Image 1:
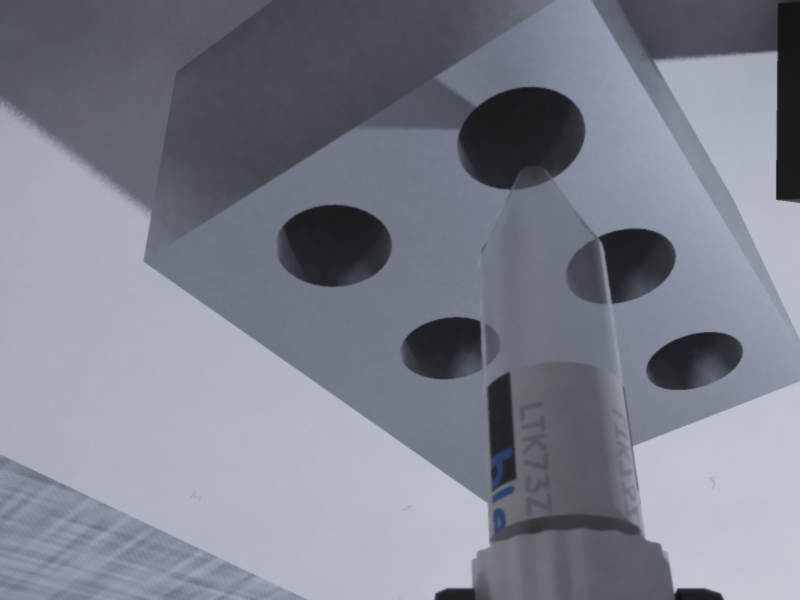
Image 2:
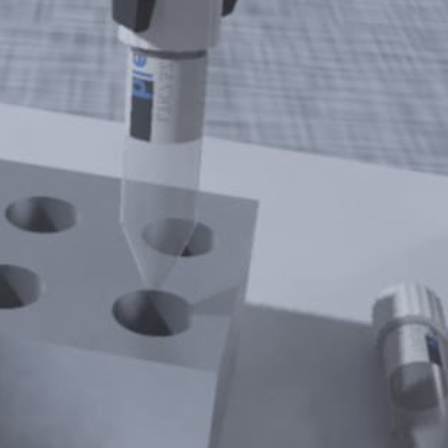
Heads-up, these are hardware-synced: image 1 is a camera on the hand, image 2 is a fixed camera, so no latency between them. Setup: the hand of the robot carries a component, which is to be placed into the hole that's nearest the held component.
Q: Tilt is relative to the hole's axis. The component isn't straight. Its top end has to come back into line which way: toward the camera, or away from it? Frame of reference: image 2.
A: toward
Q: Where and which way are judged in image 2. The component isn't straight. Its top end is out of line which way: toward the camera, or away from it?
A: away
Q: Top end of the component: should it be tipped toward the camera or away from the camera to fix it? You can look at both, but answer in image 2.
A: toward
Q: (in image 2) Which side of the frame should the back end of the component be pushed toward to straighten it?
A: Right
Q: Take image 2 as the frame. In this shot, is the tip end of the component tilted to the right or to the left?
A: It's tilted to the right.
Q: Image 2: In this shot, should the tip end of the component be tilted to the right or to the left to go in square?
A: It should be tilted to the left.
